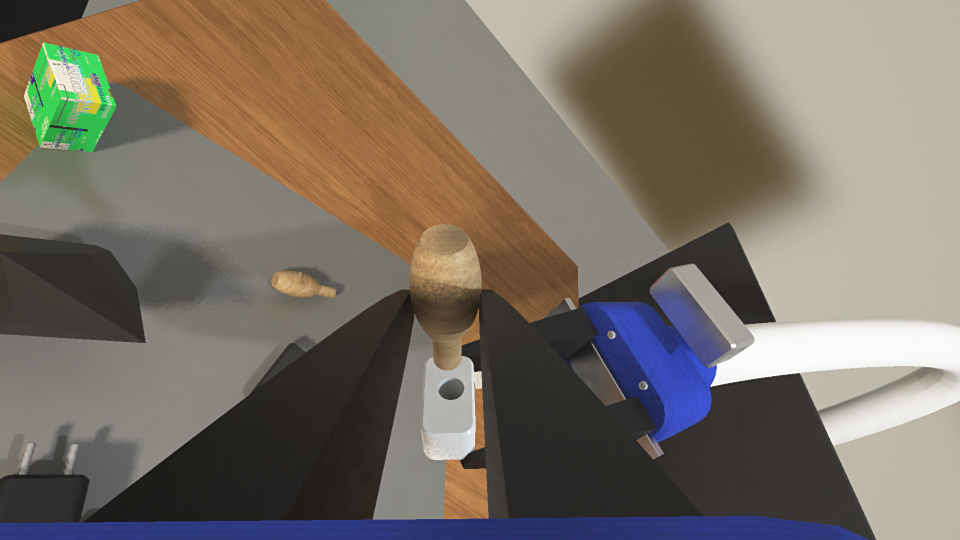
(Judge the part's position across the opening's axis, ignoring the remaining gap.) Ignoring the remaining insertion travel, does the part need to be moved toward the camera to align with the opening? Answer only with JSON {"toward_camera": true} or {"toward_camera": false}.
{"toward_camera": false}
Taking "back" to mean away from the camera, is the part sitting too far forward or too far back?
too far forward
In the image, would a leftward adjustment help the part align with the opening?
No
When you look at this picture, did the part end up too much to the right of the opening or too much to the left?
left
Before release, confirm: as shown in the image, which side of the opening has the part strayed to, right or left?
Left
